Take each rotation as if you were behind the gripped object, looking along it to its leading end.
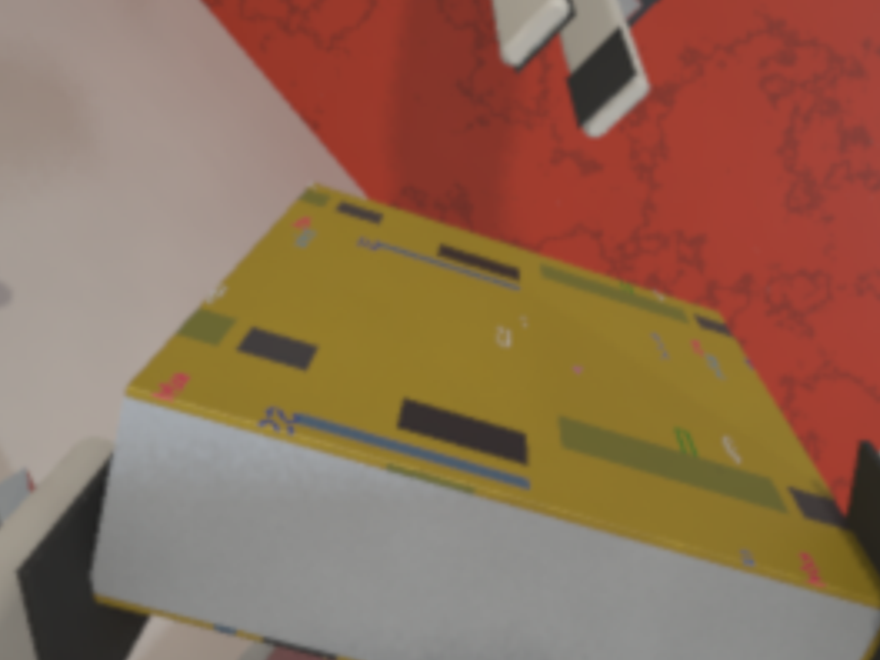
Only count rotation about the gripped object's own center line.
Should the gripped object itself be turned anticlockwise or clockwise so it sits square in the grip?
anticlockwise
